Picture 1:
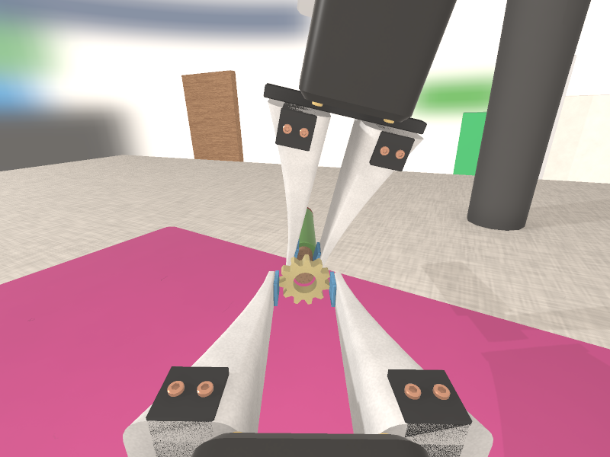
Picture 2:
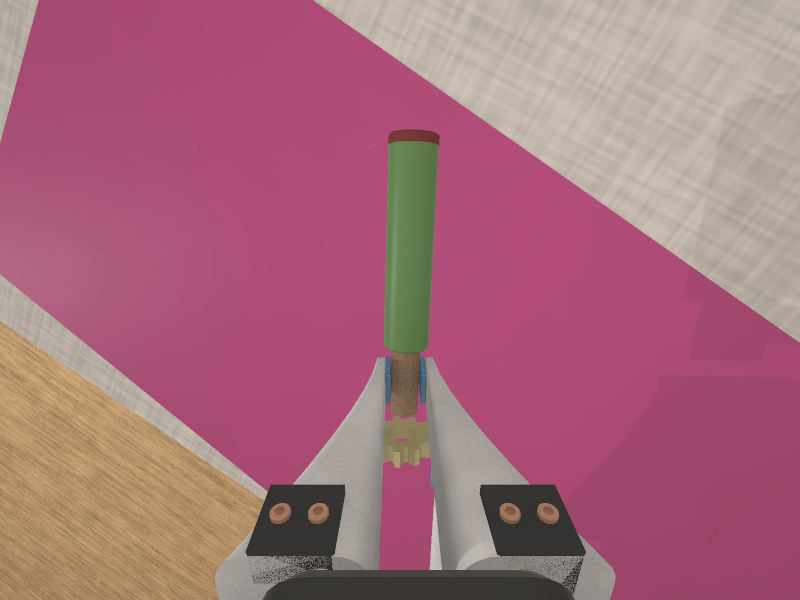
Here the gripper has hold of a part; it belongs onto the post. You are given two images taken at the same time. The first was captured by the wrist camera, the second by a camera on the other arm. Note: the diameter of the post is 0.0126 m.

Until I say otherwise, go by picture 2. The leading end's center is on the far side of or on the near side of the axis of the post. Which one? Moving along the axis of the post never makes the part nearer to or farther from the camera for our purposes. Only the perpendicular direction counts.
Near side
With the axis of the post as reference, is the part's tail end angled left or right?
Right
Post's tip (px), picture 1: (304, 275)
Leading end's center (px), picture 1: (304, 276)
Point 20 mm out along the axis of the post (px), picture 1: (304, 293)
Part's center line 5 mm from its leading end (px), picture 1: (304, 281)
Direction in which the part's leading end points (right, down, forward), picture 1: [-0.05, -0.38, 0.92]
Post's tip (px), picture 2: (403, 409)
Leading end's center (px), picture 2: (401, 432)
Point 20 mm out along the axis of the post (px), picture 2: (402, 448)
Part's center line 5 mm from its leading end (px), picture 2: (401, 442)
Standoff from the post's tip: 9 mm
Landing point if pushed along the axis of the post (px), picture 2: (401, 414)
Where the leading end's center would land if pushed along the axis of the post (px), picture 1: (304, 269)
